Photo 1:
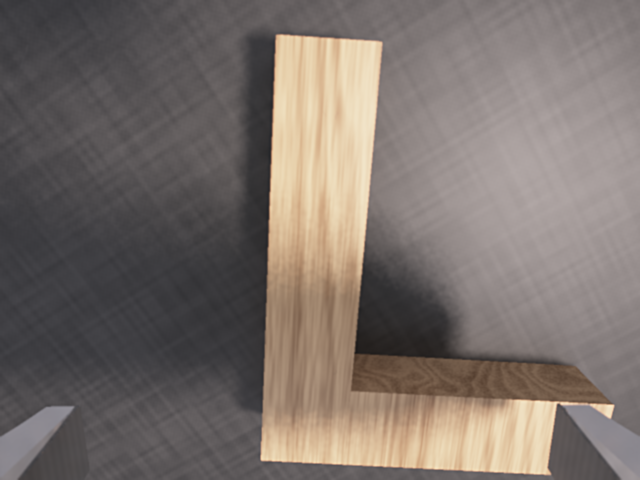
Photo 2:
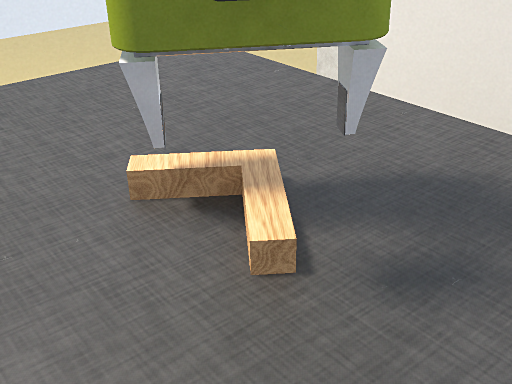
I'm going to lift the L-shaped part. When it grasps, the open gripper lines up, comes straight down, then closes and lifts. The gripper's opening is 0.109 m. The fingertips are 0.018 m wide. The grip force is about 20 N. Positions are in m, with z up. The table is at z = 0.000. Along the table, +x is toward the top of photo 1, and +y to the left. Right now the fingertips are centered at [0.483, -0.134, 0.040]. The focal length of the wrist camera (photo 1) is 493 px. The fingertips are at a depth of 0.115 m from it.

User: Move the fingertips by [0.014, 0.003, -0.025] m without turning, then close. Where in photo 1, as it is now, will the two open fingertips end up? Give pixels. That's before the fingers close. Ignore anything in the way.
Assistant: [109, 334] and [506, 333]

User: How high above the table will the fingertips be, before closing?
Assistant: 0.016 m

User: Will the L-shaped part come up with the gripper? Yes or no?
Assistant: Yes
